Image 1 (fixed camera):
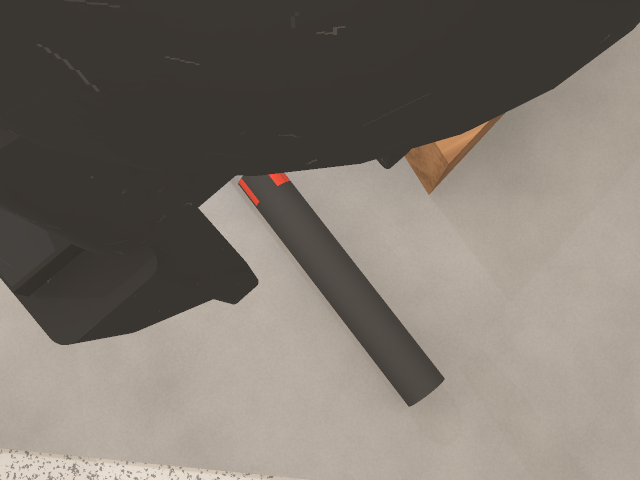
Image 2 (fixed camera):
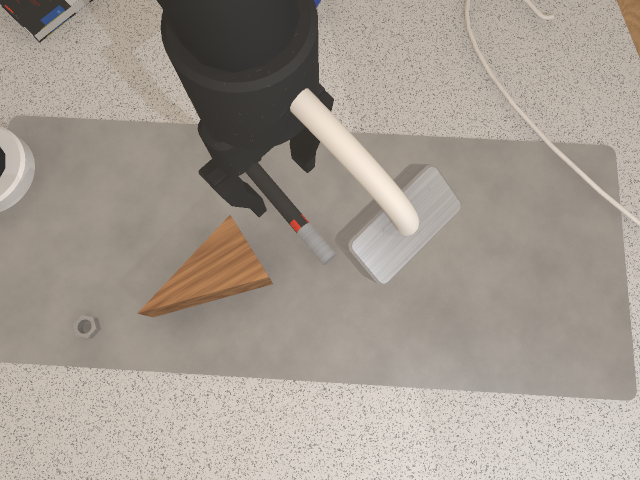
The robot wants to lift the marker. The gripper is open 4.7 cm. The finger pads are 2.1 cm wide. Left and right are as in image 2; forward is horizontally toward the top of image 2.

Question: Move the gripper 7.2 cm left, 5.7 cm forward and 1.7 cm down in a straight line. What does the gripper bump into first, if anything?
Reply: Nothing
